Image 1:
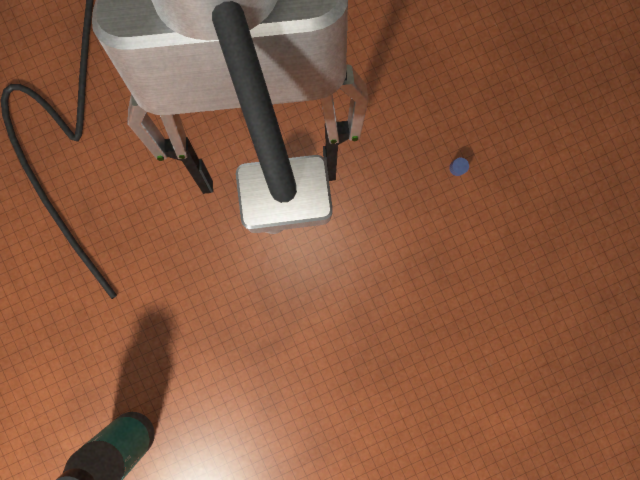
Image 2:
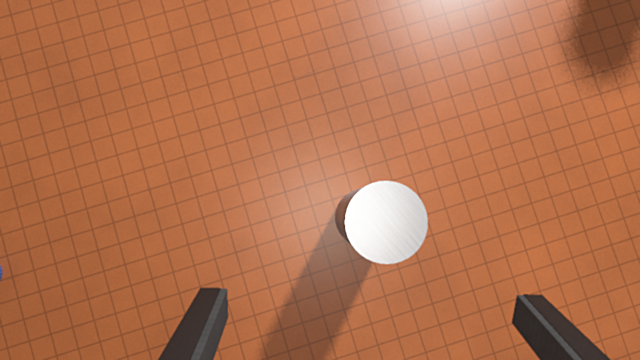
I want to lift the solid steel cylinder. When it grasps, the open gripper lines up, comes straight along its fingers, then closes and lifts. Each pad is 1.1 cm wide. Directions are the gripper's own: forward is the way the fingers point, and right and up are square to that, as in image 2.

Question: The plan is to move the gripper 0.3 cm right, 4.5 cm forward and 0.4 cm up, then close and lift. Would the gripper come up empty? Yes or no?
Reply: No

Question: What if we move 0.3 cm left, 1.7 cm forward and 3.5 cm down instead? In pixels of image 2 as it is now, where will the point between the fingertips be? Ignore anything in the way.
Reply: (352, 357)

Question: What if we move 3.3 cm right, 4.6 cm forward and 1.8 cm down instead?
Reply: (427, 283)

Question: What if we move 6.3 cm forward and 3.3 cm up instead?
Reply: (357, 160)

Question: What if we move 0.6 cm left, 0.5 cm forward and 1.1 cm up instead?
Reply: (352, 266)
